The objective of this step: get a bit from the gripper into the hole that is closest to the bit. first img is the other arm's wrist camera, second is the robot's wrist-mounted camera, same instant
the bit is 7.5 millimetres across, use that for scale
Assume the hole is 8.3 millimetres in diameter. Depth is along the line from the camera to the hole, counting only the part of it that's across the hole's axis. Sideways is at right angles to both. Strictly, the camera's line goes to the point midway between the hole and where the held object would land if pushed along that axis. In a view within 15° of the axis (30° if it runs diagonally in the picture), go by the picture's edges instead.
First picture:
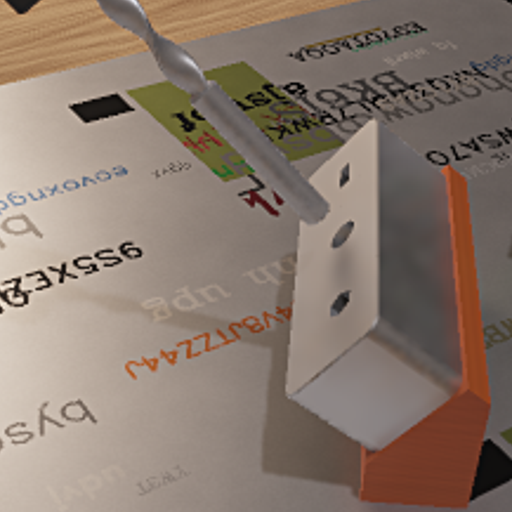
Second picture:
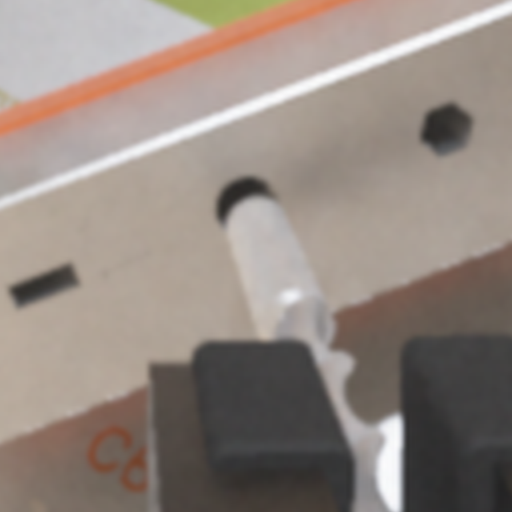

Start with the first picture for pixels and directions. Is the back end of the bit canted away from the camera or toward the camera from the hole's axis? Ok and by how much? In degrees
toward, 1°
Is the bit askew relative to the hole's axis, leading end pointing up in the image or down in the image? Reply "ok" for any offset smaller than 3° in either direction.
down
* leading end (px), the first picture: (320, 216)
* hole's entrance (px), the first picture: (342, 234)
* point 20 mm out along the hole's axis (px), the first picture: (280, 188)
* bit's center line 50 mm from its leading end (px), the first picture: (177, 65)
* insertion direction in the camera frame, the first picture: [0.75, 0.51, 0.42]
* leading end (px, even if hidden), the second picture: (257, 226)
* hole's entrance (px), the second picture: (247, 207)
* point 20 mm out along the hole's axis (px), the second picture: (277, 265)
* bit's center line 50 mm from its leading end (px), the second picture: (305, 353)
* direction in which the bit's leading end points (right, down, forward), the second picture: [-0.07, -0.15, 0.99]
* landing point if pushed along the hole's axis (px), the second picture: (245, 204)
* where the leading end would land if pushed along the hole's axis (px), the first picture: (343, 234)
